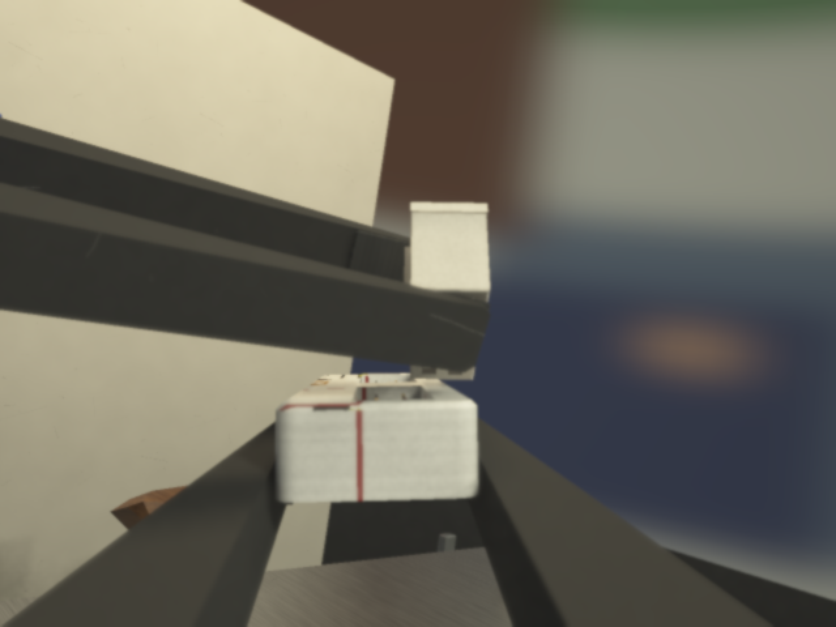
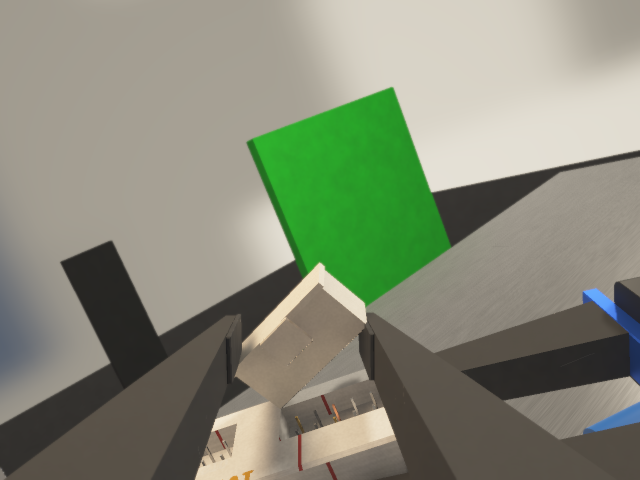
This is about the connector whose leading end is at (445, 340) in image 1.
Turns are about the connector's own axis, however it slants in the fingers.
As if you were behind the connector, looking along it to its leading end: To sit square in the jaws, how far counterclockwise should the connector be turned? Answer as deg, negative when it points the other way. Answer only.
5
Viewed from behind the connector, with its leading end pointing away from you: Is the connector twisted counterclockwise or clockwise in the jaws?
clockwise
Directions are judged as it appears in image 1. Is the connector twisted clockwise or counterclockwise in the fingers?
counterclockwise
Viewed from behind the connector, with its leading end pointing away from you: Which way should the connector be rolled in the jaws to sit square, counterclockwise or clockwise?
counterclockwise
